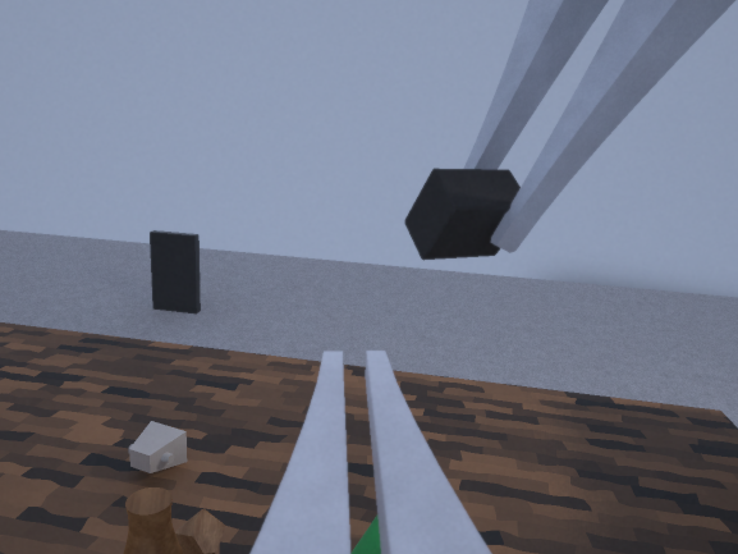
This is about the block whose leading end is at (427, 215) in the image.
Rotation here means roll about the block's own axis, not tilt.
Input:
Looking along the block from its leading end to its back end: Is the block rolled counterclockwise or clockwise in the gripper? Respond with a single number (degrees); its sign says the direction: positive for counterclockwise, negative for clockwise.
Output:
-29.8

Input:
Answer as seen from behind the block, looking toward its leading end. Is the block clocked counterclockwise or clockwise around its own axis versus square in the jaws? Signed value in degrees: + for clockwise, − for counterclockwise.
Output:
-29.8

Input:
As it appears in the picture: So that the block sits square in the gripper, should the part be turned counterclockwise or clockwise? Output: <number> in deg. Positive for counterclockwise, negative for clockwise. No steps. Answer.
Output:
29.8

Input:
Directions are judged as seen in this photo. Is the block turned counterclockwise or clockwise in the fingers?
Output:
clockwise
